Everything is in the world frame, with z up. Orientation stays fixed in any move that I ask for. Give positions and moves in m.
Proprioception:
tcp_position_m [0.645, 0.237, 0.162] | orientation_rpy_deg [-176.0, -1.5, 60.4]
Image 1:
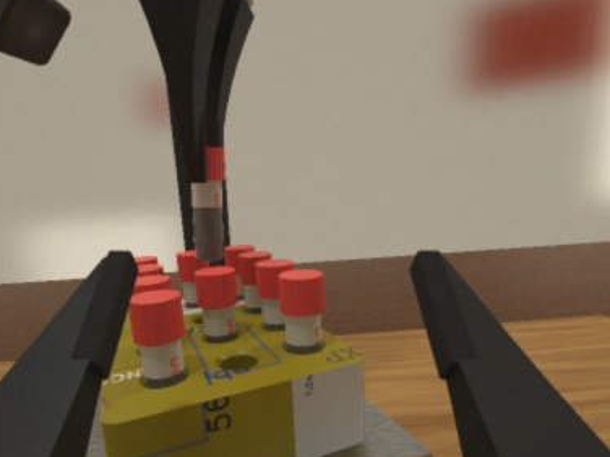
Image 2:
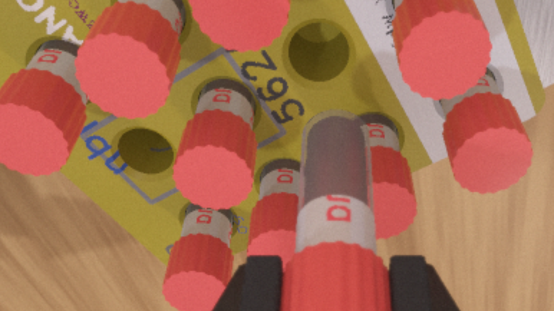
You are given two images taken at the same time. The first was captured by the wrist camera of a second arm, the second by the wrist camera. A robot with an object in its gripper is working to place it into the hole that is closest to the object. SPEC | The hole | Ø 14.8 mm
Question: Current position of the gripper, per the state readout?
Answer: [0.645, 0.237, 0.162]

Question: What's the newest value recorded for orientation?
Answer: [-176.0, -1.5, 60.4]
